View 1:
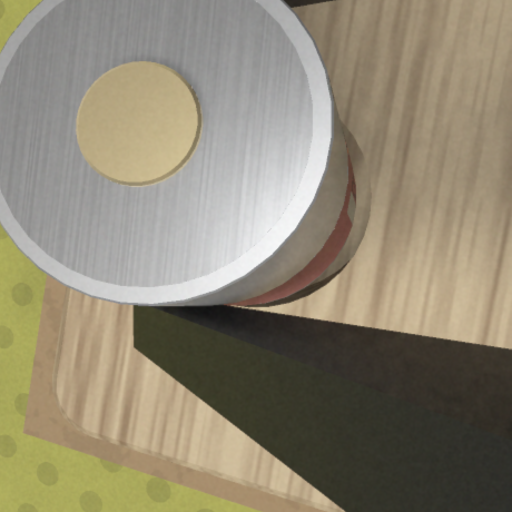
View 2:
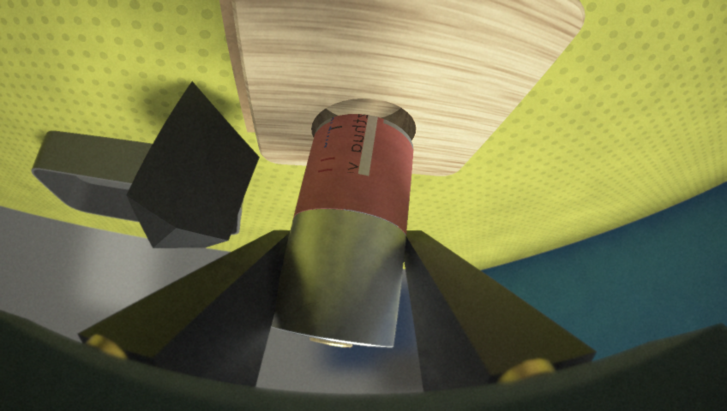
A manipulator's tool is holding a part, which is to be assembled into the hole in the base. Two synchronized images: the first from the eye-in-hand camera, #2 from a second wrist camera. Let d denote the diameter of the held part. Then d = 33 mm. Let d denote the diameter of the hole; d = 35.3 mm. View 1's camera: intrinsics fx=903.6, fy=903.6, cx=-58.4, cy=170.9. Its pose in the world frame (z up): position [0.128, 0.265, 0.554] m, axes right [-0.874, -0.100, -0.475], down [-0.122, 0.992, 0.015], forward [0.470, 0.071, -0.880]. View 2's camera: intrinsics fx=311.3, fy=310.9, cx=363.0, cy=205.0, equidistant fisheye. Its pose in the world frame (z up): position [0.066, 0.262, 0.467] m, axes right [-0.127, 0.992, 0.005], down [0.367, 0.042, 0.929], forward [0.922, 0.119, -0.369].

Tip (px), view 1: (237, 195)
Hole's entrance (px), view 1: (247, 194)
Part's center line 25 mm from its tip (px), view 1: (208, 174)
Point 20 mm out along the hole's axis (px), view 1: (221, 200)
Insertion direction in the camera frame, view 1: [0.48, -0.02, 0.88]
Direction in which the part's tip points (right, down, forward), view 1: [0.44, 0.13, 0.89]
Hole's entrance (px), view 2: (363, 132)
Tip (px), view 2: (363, 145)
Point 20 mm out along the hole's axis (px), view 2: (364, 186)
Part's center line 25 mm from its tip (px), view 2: (351, 215)
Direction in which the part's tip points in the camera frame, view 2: [0.14, -0.91, 0.40]
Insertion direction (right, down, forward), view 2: [0.00, -0.93, 0.37]
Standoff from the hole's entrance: 4.9 mm
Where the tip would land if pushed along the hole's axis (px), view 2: (363, 133)
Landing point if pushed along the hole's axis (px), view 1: (243, 194)
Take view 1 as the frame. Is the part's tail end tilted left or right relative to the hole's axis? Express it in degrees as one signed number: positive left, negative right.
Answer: -2
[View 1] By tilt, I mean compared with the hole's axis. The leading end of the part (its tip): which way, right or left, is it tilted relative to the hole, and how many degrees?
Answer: Left, 2°
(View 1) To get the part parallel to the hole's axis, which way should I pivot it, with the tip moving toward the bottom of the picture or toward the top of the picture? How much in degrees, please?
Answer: 8° up
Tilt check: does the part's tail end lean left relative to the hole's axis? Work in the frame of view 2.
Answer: Yes
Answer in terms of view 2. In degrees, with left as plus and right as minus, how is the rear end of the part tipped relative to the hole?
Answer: +8°
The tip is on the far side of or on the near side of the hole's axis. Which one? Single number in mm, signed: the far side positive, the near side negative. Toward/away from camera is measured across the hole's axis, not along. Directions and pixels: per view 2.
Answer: 0.6
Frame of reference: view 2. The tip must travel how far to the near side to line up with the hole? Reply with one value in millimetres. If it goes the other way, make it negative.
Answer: 0.6
